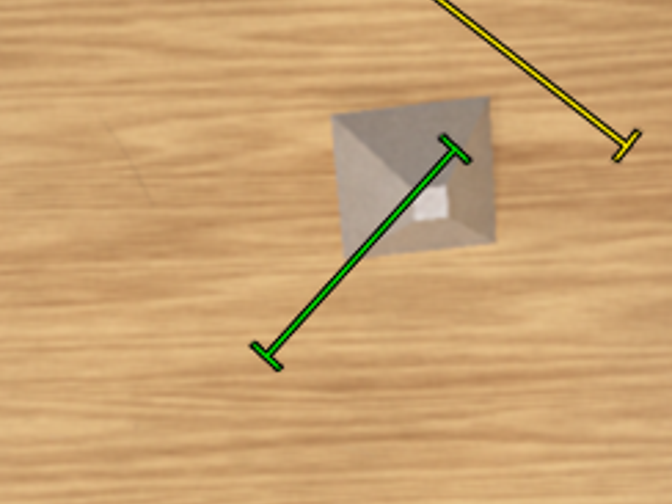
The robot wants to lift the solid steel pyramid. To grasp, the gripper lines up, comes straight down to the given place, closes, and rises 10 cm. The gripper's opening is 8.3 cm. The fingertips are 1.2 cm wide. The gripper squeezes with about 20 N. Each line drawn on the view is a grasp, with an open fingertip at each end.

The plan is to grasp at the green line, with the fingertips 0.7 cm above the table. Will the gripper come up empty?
Yes
